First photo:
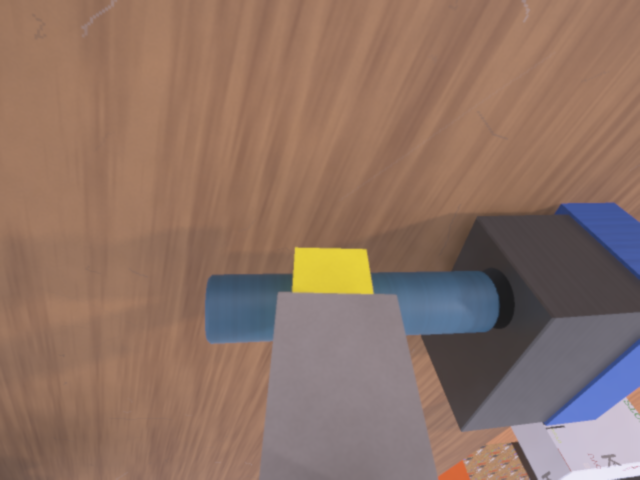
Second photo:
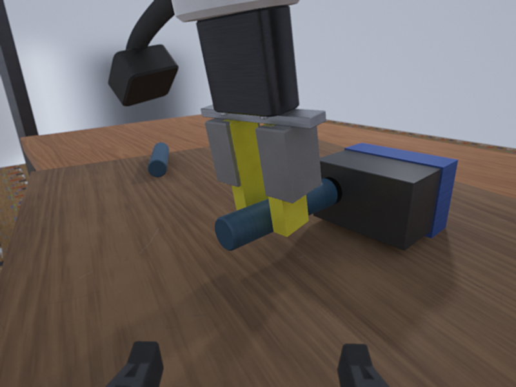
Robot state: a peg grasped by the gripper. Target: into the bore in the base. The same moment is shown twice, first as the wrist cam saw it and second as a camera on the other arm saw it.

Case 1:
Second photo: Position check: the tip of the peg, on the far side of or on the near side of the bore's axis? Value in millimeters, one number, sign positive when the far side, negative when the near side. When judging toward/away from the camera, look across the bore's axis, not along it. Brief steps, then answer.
The second photo: tip at (326, 191), bore at (330, 190)
The first photo: tip at (481, 300), bore at (493, 298)
Let g be the gap along the axis, d the offset away from the second photo's camera, and s the offset downward in the second photo
s ≈ -0.4 mm
In the second photo it looks 2.9 mm out along the axis: 0.66 g + 0.75 d = 2.9
In the first photo it looks 4.3 mm out along the axis: 0.82 g - 0.19 d + 0.54 s = 4.3
Solving: g = 5.3 mm, d = -0.8 mm
Final answer: -0.8
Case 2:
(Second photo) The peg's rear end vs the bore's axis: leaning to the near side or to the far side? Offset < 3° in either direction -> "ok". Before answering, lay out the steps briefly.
If it were straight, the peg would be seen about 42° from end-on
It's seen about 44° from end-on
Its rear end leans 44 - 42 = 2° to the far side, so its tip points to the near side
Final answer: ok
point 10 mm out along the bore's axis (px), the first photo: (469, 299)
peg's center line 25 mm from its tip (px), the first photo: (419, 302)
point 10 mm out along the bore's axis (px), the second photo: (322, 194)
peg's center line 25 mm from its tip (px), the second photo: (305, 200)
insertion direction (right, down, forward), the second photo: [0.74, -0.26, 0.62]
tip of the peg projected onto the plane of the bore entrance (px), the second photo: (330, 190)
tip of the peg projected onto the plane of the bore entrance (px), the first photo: (494, 300)
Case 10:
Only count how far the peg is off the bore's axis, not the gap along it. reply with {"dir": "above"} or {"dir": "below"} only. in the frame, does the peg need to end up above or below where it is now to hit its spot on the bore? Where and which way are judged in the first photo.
{"dir": "above"}
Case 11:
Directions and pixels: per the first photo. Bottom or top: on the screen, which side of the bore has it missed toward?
bottom
